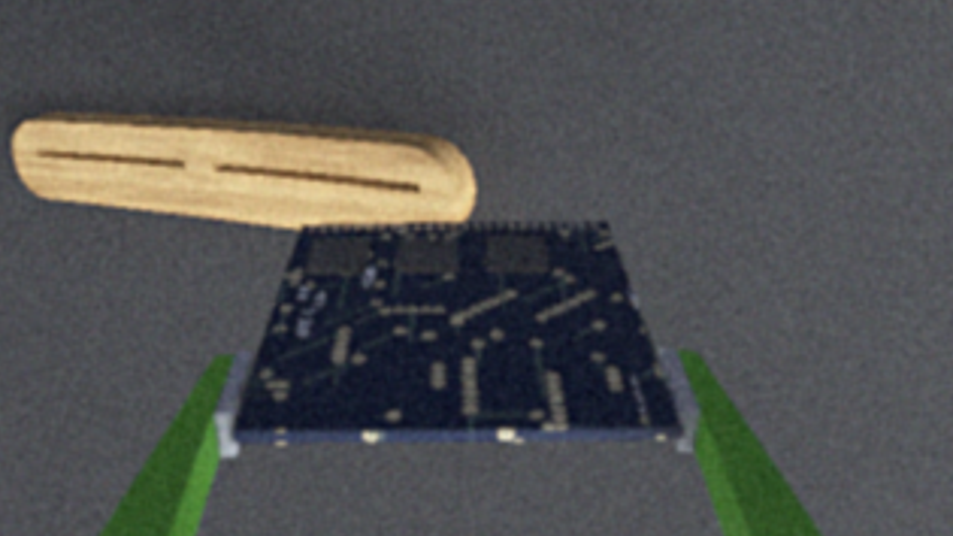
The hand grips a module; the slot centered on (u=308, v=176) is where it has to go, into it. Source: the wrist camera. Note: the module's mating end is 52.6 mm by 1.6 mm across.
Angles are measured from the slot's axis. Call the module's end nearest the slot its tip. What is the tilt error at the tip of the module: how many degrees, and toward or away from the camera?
24° away from the camera
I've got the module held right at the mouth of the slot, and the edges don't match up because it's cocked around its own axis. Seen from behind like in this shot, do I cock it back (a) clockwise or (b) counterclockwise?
b
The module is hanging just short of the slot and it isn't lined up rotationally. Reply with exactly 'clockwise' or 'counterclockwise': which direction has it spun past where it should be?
clockwise
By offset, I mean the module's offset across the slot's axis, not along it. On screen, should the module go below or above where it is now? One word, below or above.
above
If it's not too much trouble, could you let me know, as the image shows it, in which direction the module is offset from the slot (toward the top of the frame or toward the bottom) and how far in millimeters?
Toward the bottom of the frame, 22.5 mm
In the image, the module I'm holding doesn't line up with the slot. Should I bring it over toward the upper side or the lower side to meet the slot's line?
upper
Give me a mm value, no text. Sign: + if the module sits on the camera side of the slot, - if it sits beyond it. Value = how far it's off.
37.8
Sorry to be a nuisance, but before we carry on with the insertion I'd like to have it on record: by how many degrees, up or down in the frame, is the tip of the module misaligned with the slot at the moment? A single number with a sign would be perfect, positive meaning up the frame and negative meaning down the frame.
+14°
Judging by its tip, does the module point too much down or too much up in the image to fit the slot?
up
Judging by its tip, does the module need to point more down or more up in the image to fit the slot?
down
